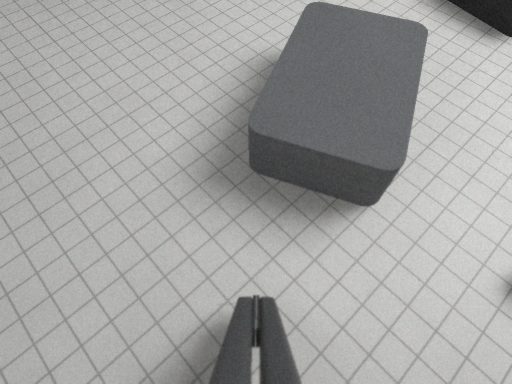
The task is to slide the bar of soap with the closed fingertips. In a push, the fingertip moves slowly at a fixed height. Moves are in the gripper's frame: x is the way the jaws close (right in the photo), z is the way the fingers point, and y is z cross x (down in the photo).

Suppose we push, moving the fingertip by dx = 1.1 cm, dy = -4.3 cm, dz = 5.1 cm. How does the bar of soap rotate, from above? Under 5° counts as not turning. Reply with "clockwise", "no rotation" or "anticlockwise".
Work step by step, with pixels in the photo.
The push goes from (256, 304) to (283, 146).
In the photo, it goes mostly up.
The center of mass is at (339, 94). Projected to the push's height, it's at (337, 103).
The push's line passes left of the center of mass.
Pushing up, left of the center of mass, turns it clockwise.
Answer: clockwise
